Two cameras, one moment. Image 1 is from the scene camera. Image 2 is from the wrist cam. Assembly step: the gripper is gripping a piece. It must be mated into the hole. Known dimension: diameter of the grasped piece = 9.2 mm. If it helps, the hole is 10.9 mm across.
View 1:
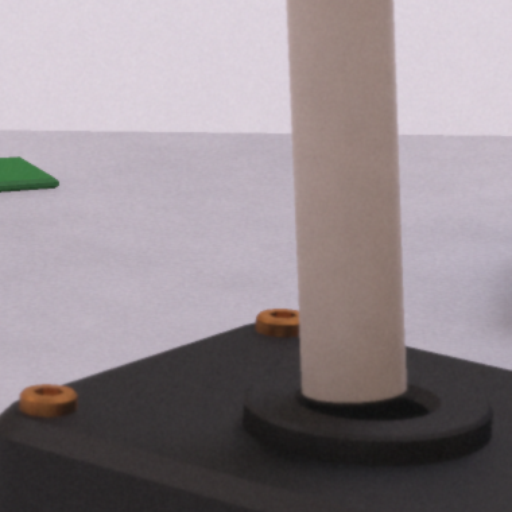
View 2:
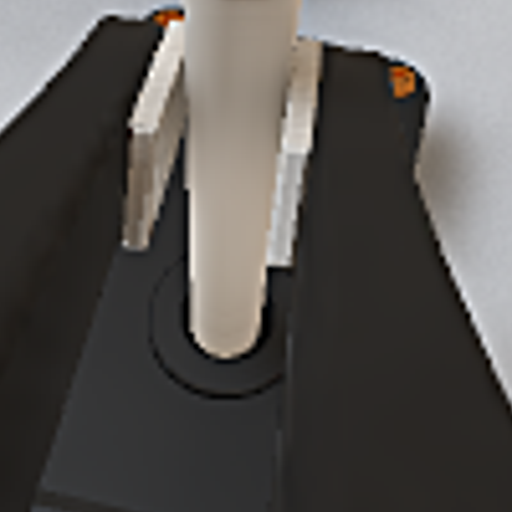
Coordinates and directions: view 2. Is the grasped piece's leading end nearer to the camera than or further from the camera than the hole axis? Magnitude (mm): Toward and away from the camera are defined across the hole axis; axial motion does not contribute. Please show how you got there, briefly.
View 2: lower end at (225, 324), hole at (228, 316)
View 1: lower end at (354, 389), hole at (367, 399)
Let g be the gap along the axis, d the offset away from view 2's camera, and s the offset to the right in view 2
s ≈ -0.2 mm
In view 2 it looks -1.1 mm out along the axis: 0.37 g + 0.93 d = -1.1
In view 1 it looks 0.8 mm out along the axis: 0.96 g - 0.12 d - 0.27 s = 0.8
Solving: g = 0.6 mm, d = -1.4 mm
Answer: nearer, 1.4 mm
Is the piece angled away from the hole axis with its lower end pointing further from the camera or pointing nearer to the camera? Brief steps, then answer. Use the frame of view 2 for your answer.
If it were straight, the piece would be seen about 21° from end-on
It's seen about 16° from end-on
Its tail end leans 21 - 16 = 5° nearer to the camera, so its lower end points further from the camera
Answer: further
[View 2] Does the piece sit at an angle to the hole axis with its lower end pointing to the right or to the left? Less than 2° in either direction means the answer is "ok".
ok
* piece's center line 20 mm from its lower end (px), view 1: (346, 169)
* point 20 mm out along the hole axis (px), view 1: (379, 180)
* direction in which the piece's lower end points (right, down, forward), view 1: [0.08, 0.97, 0.22]
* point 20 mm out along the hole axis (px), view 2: (233, 257)
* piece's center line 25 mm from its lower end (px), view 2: (228, 267)
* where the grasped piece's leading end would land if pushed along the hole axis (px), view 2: (225, 325)
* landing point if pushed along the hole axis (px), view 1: (353, 395)
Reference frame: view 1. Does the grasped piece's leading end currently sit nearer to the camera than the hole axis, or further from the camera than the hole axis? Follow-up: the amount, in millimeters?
further, 0.8 mm
